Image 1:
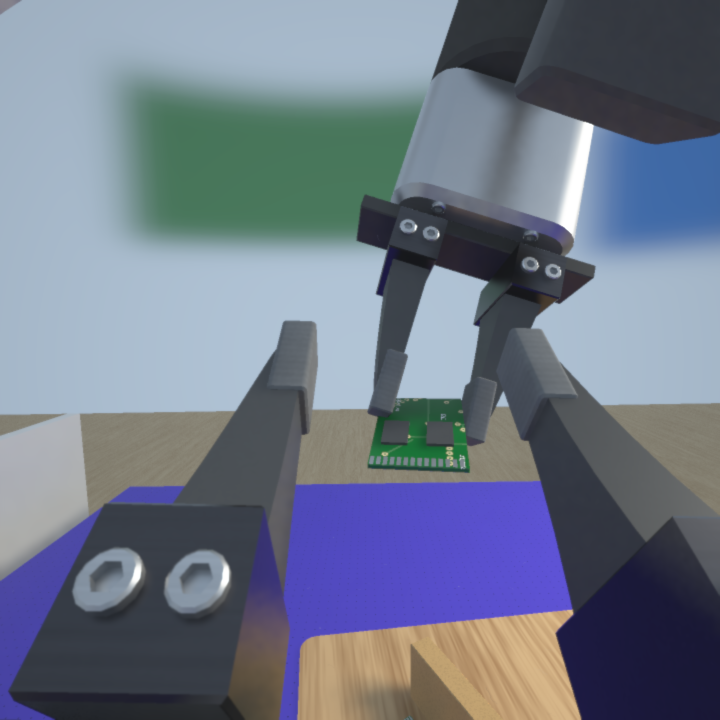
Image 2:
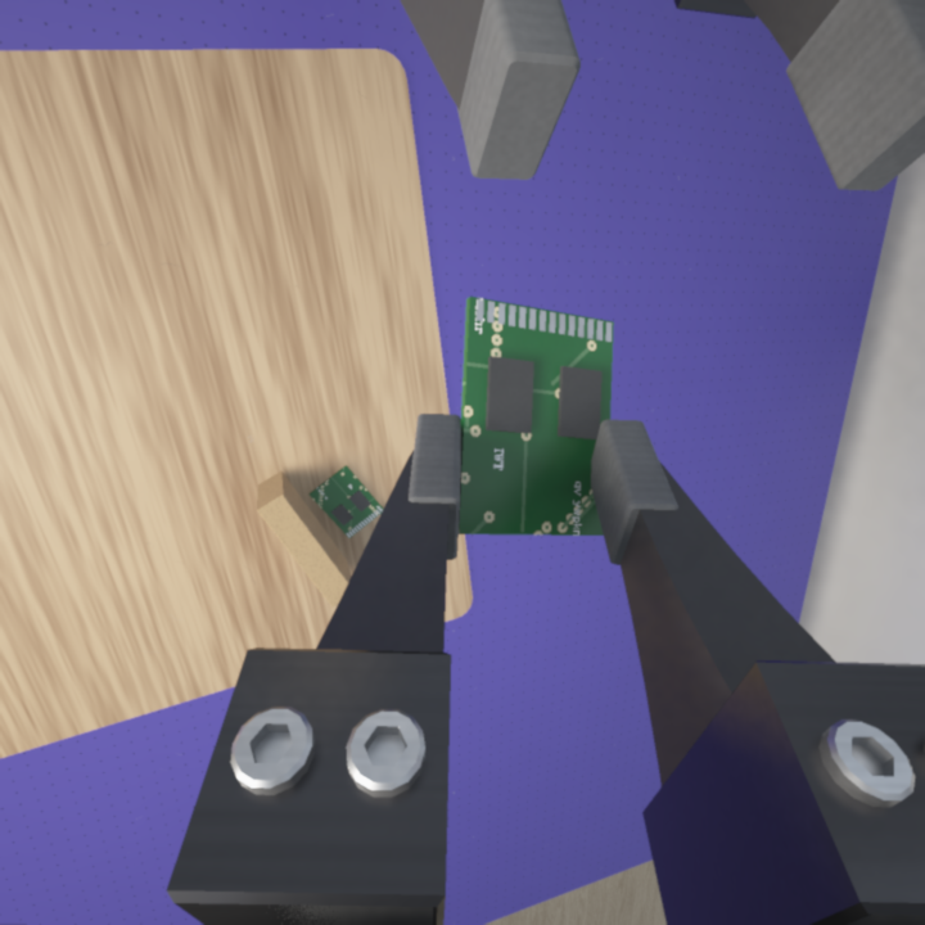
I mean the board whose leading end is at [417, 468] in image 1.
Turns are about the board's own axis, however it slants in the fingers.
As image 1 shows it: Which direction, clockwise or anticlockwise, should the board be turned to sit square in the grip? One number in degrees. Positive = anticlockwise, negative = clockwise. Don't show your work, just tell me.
-20
